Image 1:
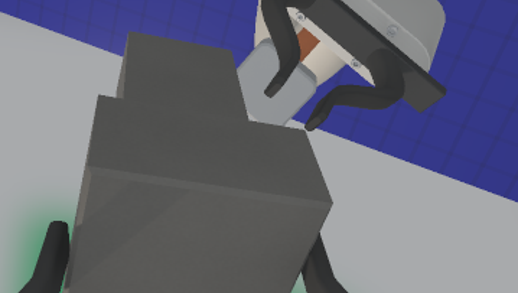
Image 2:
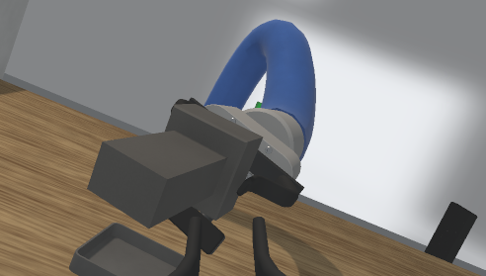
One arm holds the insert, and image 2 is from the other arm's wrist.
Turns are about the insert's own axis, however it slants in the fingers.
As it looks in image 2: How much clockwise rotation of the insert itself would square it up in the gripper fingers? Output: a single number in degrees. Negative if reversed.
13

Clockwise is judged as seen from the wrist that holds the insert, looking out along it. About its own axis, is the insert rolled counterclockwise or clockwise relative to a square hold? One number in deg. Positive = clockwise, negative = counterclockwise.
13
